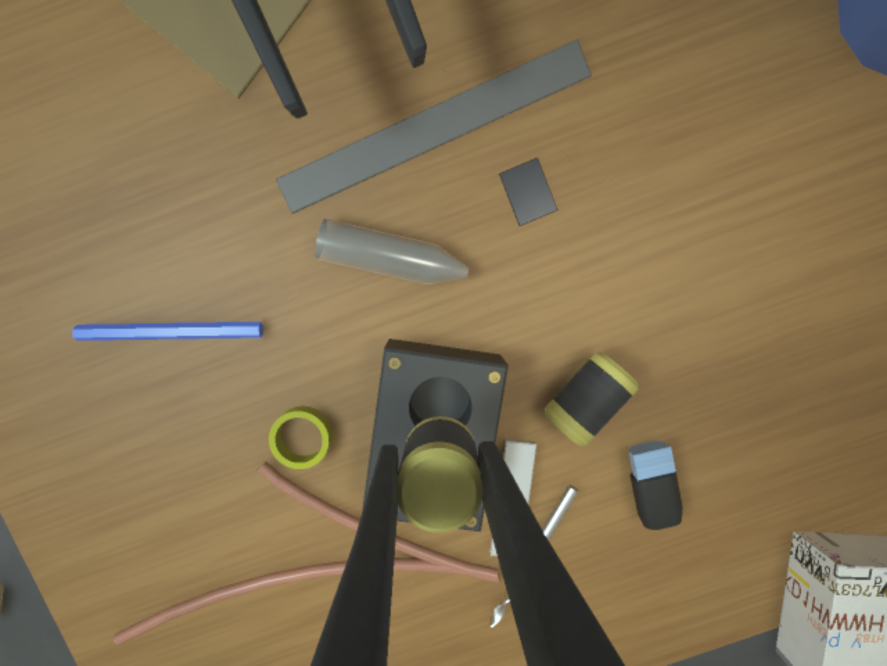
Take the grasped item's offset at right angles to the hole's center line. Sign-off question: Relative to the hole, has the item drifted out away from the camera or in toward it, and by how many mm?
Out away from the camera, 2.9 mm
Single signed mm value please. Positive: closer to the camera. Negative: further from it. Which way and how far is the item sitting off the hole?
-2.9
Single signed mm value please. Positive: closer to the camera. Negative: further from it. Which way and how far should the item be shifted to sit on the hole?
2.9
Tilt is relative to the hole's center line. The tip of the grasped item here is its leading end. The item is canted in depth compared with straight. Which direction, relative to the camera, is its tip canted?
Away from the camera
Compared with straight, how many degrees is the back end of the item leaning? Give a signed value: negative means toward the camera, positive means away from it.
-2°
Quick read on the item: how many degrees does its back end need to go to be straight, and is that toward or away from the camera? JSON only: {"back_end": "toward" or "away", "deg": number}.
{"back_end": "away", "deg": 2}
